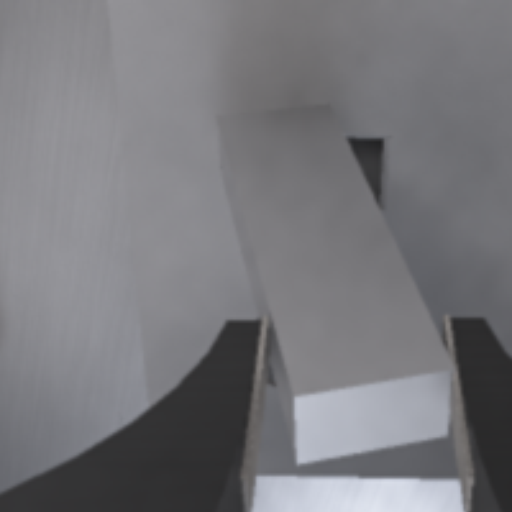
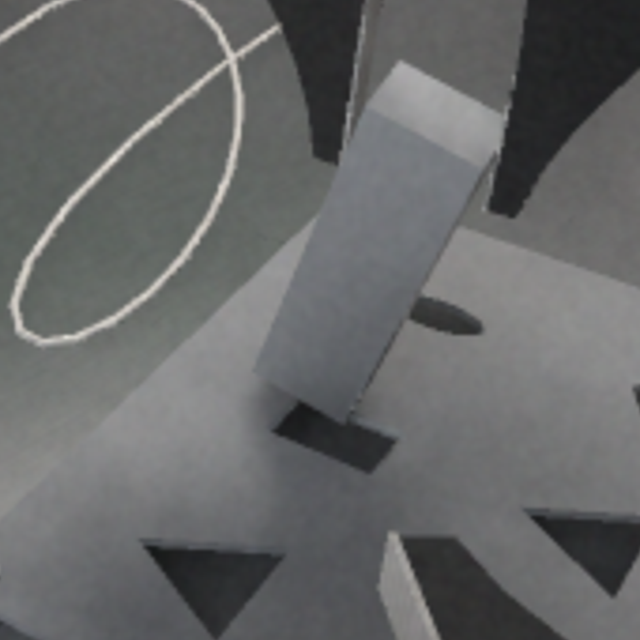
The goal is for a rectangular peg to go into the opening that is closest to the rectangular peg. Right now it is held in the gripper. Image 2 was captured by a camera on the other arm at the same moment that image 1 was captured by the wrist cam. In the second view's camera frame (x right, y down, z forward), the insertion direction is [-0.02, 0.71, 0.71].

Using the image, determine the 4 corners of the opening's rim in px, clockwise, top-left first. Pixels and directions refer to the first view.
(271, 135), (384, 140), (380, 205), (271, 201)
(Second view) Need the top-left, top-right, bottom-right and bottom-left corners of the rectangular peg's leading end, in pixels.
(281, 330), (371, 382), (343, 425), (251, 371)
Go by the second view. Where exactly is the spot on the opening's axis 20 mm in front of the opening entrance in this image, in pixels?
(354, 346)
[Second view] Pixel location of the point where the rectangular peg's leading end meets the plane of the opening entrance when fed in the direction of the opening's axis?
(308, 394)
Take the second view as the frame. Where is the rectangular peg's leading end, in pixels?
(311, 377)
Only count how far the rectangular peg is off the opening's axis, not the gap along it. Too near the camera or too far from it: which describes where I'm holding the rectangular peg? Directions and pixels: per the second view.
Too far from it.
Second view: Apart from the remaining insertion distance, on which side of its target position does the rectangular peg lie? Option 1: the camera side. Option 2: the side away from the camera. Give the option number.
2
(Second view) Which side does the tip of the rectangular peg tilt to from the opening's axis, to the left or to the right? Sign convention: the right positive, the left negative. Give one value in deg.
-10
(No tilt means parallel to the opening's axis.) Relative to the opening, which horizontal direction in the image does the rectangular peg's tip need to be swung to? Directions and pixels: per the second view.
Right
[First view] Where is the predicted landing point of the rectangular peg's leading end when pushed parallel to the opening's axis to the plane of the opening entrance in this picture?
(276, 133)
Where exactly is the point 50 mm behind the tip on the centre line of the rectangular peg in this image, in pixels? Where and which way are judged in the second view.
(399, 198)
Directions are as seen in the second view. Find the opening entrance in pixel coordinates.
(336, 431)
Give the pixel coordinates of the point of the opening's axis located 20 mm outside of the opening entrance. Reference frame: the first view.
(324, 215)
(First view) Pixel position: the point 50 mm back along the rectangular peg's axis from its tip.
(340, 321)
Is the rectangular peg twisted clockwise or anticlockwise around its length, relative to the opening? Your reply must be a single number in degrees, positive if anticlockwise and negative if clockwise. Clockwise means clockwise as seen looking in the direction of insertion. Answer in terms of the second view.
+3
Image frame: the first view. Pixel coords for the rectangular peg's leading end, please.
(275, 141)
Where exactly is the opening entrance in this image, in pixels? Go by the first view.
(327, 171)
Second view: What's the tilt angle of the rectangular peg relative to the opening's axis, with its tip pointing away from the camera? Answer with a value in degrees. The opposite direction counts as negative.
+14
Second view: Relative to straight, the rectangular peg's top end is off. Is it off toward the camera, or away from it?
toward
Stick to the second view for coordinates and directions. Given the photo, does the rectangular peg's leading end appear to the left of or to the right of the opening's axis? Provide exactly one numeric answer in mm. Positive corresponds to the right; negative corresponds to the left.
-7
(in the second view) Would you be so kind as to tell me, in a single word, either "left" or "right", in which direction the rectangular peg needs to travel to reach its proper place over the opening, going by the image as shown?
right
